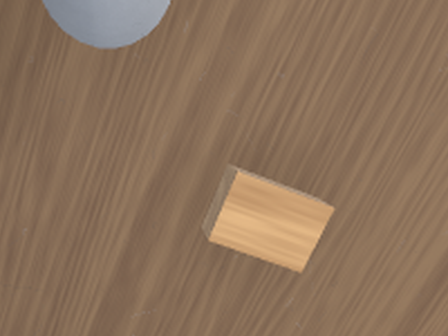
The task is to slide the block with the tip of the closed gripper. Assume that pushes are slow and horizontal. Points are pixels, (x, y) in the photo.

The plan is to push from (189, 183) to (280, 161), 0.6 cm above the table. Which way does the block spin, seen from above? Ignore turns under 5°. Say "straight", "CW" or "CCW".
CW
